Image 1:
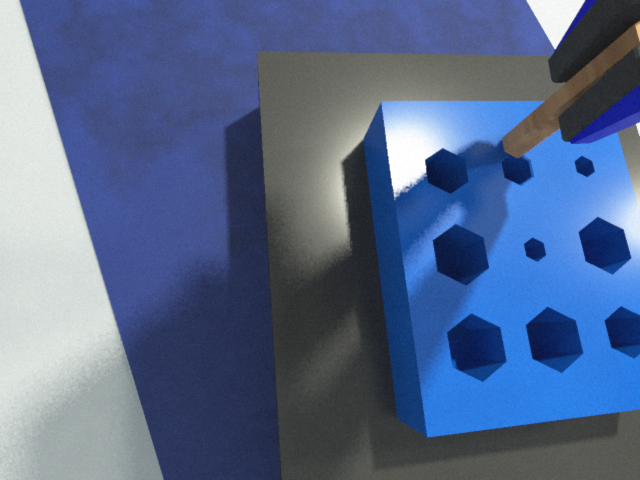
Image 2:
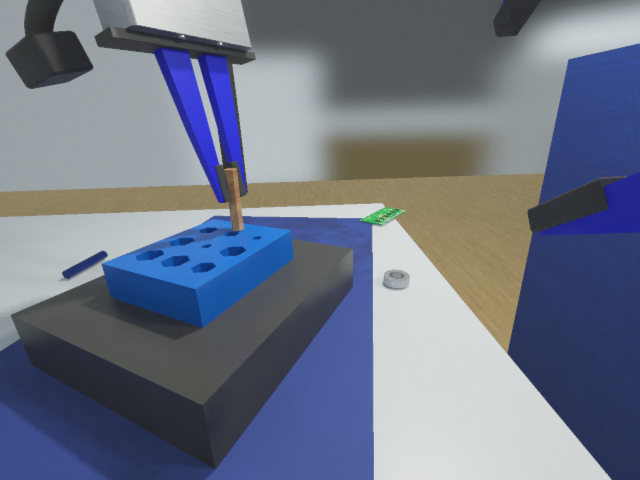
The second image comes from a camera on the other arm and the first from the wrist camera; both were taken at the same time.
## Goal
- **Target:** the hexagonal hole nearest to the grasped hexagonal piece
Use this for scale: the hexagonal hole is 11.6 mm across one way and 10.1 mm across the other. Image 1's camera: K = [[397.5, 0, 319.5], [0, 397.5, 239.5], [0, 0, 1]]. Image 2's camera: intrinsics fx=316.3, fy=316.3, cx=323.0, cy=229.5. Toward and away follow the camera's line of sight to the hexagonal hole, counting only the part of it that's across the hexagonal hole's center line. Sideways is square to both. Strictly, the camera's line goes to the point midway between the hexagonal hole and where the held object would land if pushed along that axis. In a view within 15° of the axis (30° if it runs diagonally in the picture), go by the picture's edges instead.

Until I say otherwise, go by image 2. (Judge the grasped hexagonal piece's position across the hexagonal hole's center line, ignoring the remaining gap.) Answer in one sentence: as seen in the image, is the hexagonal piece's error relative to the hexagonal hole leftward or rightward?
Its error is rightward.
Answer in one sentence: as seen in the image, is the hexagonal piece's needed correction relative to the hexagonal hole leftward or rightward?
Its needed correction is leftward.
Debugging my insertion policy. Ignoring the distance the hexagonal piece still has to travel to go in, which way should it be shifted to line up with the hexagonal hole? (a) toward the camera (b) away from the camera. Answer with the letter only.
a
